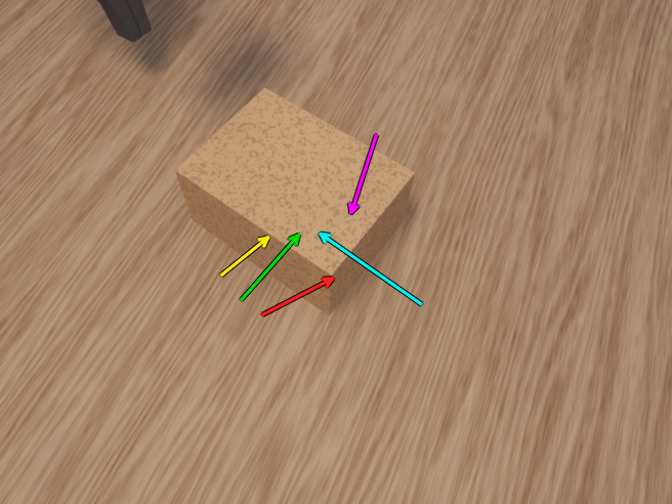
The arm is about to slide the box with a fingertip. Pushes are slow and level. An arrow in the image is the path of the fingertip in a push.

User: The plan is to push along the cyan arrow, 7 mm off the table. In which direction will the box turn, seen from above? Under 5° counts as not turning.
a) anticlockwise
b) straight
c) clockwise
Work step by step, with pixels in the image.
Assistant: The push goes from [421, 303] to [320, 233].
In the image, it goes mostly left.
The center of mass is at [295, 198]. Projected to the push's height, it's at [296, 215].
The push's line passes through the center of mass.
Pushing left, through the center of mass, slides it with almost no turn.
Answer: b
